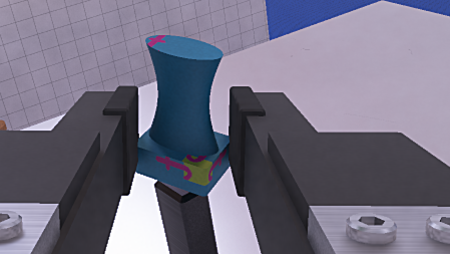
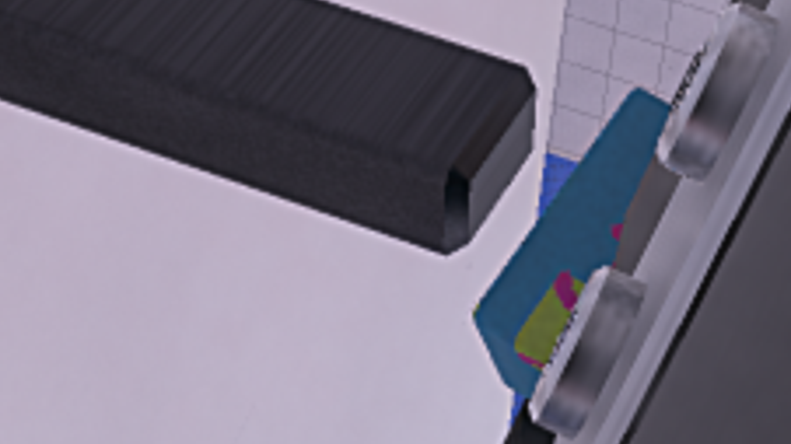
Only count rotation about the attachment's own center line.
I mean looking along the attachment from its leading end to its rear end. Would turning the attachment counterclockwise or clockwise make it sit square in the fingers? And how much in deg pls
clockwise, 28°
